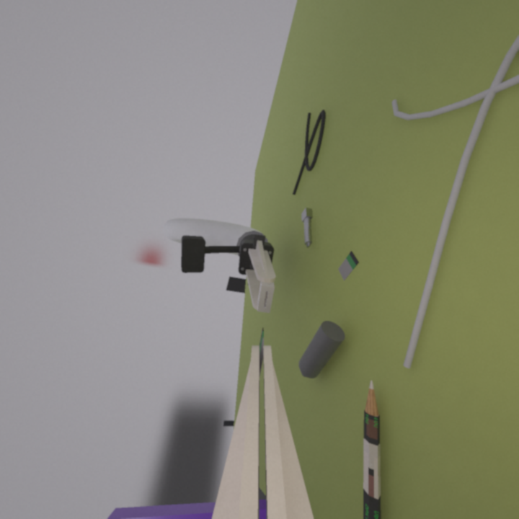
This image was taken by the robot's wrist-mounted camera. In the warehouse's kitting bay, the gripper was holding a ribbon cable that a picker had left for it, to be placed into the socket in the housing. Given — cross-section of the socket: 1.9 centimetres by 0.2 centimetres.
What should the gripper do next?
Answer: Shift the ribbon cable 5.0 mm to the right. Then slide it straight in.
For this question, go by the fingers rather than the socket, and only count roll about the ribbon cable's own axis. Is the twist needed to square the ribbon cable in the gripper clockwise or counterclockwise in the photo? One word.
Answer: counterclockwise
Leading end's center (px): (261, 337)
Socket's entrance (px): (265, 299)
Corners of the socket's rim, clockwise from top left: (266, 291), (268, 291), (265, 307), (263, 307)
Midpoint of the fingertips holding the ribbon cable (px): (261, 351)
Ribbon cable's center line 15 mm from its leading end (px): (261, 352)
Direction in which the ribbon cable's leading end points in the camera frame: [0.00, -0.30, 0.96]
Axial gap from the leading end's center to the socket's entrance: 57.3 mm
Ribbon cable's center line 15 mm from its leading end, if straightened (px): (261, 352)
